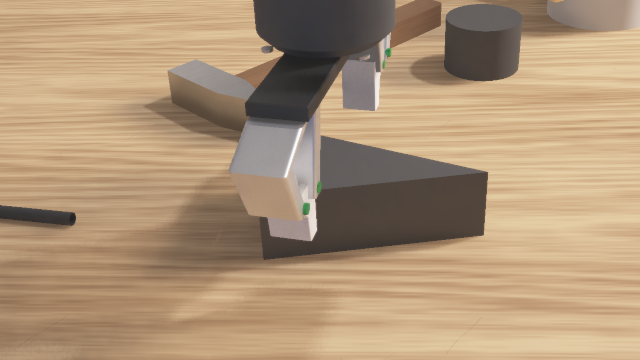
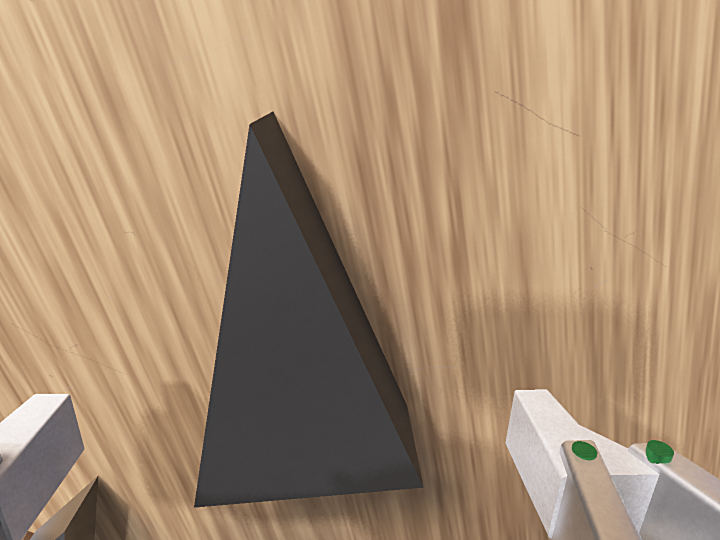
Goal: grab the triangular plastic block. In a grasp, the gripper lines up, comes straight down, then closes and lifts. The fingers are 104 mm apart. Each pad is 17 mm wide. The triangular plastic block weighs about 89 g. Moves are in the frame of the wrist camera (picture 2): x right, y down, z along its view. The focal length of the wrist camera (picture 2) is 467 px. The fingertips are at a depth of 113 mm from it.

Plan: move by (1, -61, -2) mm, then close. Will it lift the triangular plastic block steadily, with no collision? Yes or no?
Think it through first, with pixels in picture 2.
Open fingertips: (74, 161) and (516, 166)
Their height above the table: 13 mm
Way in: clear.
The fingers overlap it by 20 mm from their tips.
Width at the pads: 10 mm
Once gripped, the pads press on it about 20° from head-on.
Weight: about 89 g
Center of mass: (299, 360), 53 mm horizontally from the middle of where it's gripped
The pads can hold that.
Answer: Yes
